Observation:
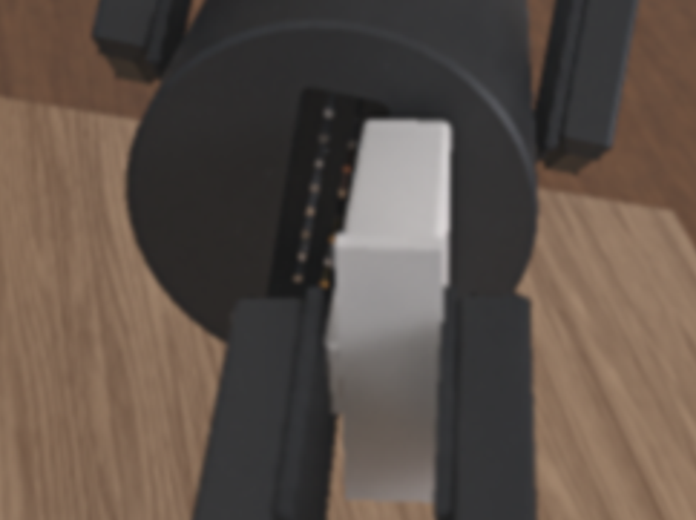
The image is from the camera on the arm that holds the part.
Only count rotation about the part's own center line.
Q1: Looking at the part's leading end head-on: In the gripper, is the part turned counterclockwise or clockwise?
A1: Counterclockwise
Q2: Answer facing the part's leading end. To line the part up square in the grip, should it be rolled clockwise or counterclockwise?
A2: Clockwise
